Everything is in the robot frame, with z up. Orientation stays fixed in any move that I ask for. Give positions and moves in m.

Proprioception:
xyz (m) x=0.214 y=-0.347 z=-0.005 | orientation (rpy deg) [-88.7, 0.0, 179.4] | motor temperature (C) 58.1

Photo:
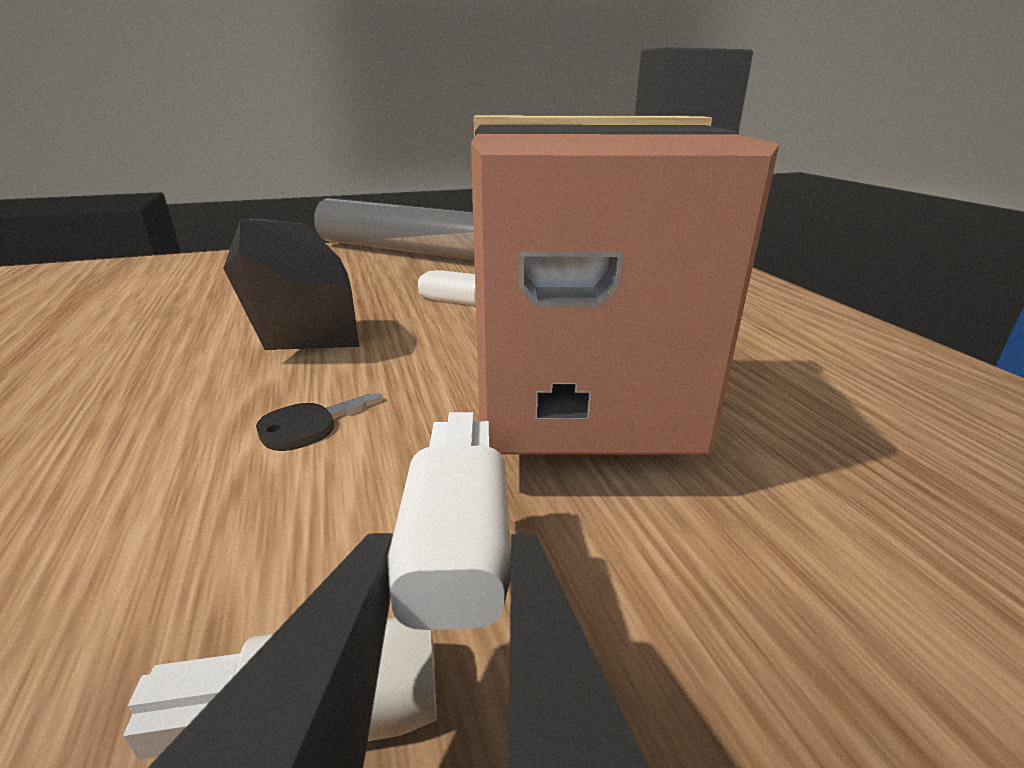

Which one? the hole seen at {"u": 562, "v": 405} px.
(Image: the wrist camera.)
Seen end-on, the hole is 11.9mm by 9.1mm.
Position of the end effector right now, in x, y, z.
x=0.214 y=-0.347 z=-0.005

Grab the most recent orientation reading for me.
[-88.7, 0.0, 179.4]
